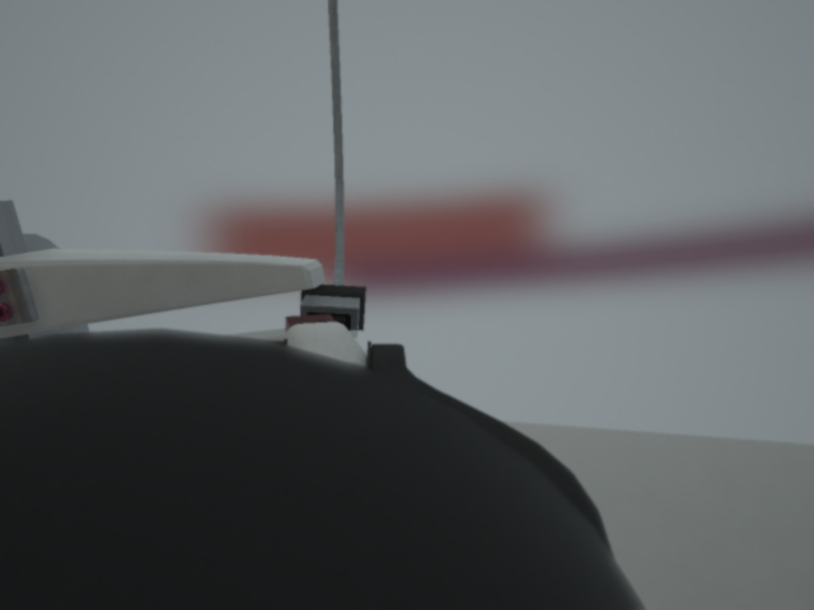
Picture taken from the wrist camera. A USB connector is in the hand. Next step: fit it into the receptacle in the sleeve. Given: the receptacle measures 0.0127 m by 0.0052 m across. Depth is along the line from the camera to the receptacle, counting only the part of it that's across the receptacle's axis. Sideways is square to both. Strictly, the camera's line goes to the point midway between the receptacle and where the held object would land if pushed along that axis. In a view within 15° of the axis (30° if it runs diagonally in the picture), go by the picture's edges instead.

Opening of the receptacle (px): (328,321)
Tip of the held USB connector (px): (308,323)
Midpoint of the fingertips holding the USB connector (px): (327,348)
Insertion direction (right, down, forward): [-0.05, -0.24, 0.97]
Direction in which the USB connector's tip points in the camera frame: [-0.34, -0.27, 0.90]
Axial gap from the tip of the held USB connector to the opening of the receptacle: 10.1 mm
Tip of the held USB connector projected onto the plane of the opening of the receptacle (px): (312,313)
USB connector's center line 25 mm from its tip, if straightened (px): (294,351)

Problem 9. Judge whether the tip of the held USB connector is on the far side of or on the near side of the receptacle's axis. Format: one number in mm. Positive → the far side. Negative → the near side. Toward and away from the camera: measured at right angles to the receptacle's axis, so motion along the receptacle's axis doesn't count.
-0.5

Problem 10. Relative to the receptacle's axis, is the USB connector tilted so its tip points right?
No

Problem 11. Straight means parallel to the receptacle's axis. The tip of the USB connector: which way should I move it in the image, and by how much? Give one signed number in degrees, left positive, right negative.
-17°

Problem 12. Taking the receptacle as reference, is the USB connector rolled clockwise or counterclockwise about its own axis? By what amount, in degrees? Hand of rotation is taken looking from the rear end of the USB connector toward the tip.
Counterclockwise, 1°

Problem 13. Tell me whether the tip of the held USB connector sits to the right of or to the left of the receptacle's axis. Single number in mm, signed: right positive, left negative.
-5.2

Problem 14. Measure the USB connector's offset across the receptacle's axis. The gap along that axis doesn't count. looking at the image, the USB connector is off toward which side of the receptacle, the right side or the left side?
the left side
